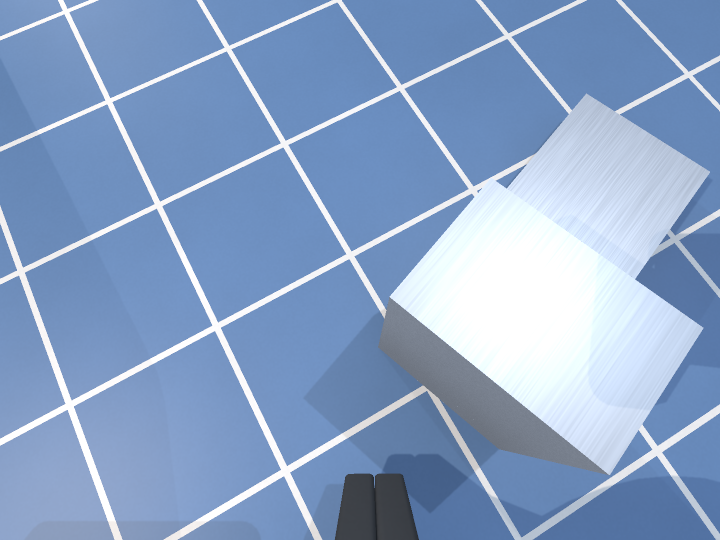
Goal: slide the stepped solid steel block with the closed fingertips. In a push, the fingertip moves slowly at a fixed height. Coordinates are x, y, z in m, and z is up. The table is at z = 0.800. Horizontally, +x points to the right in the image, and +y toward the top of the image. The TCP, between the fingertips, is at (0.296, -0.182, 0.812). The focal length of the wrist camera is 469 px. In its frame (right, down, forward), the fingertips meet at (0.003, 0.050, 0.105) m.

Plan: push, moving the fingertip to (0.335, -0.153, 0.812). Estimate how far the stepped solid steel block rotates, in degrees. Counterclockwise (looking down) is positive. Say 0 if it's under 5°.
21

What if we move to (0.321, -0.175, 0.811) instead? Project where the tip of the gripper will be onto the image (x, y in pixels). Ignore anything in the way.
(483, 460)
